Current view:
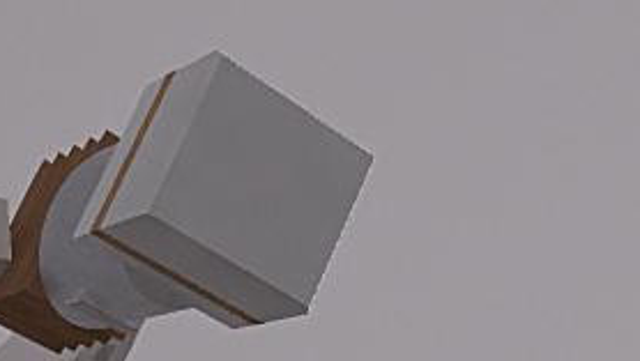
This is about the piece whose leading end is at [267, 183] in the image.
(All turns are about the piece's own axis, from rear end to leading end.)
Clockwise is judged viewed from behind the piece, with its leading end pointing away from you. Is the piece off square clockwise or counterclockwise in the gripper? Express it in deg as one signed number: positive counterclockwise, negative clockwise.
22
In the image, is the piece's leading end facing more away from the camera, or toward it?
Toward
